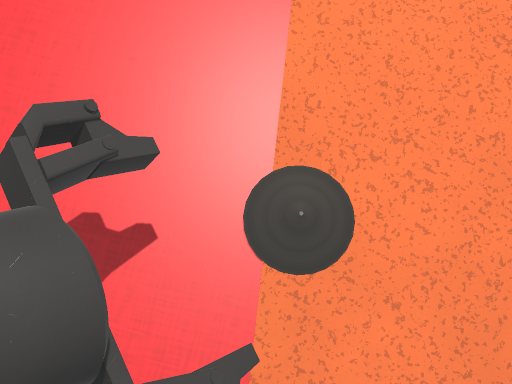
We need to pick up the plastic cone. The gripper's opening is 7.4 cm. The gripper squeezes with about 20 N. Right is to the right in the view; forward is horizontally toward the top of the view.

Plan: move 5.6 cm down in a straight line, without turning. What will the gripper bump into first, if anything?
The table
